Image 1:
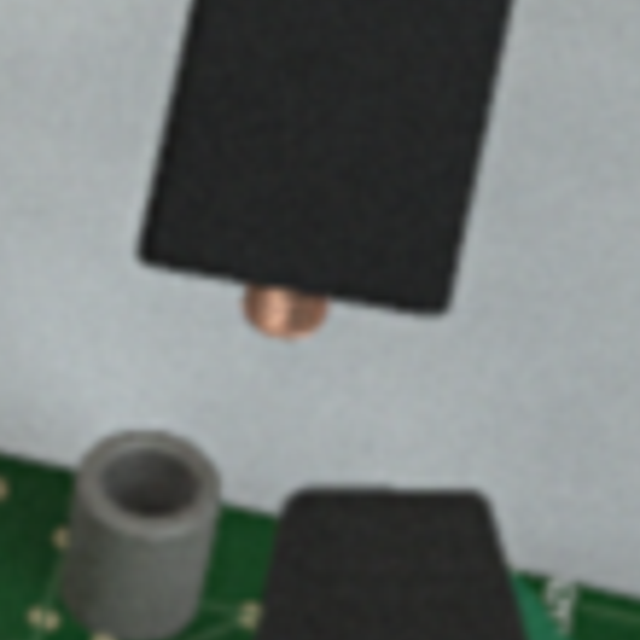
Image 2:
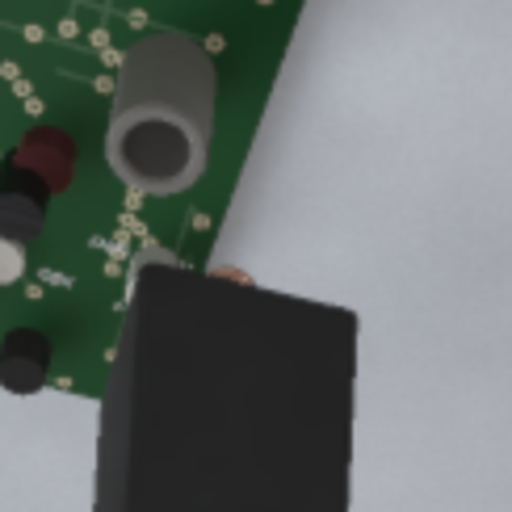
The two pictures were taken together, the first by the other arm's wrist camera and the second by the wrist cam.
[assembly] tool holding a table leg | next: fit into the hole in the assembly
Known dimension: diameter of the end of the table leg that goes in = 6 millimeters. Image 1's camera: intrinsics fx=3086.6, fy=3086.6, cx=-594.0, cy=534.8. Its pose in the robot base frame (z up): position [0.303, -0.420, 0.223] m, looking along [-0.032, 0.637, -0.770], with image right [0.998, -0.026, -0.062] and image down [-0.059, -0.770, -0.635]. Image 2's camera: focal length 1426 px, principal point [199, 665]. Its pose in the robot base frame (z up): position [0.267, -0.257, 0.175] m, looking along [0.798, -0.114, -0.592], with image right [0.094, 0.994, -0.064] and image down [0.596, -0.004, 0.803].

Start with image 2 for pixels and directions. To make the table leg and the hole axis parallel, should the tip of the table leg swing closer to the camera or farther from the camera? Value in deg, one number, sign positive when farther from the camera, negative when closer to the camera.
0
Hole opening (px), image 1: [150, 478]
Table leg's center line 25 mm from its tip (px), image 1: [342, 39]
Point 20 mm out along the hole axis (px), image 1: [186, 284]
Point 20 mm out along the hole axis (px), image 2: [139, 283]
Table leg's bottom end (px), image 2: [227, 289]
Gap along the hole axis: 9.5 mm

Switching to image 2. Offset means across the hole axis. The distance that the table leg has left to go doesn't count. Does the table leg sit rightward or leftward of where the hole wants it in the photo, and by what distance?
Rightward, 8.4 mm

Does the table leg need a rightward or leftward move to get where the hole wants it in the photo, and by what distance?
Leftward, 8.4 mm
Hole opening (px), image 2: [157, 152]
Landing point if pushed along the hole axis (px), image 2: [232, 230]
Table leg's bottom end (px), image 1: [283, 311]
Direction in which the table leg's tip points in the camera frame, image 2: [0.05, -0.80, 0.60]
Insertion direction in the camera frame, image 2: [0.06, -0.80, 0.59]
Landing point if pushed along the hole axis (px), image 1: [263, 401]
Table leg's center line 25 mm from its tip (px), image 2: [217, 470]

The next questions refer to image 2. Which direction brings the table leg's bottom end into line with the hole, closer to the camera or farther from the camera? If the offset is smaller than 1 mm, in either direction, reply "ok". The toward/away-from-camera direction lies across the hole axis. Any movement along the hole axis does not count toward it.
Closer

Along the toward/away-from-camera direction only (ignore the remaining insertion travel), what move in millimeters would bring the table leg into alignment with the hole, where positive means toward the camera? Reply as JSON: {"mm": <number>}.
{"mm": 8.0}
